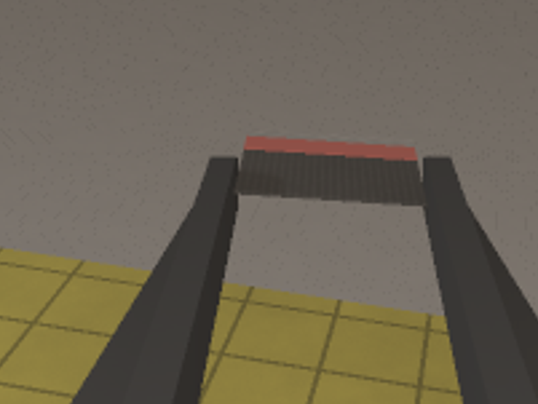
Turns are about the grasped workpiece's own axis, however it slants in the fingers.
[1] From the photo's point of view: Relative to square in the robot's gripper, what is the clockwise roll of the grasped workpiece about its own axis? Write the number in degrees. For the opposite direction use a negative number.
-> 4
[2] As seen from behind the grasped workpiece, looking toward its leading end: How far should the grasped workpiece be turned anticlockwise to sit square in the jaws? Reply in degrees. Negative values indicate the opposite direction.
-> 4
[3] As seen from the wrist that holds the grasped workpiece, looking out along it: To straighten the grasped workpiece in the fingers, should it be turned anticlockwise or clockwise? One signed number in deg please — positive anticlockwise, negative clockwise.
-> 4
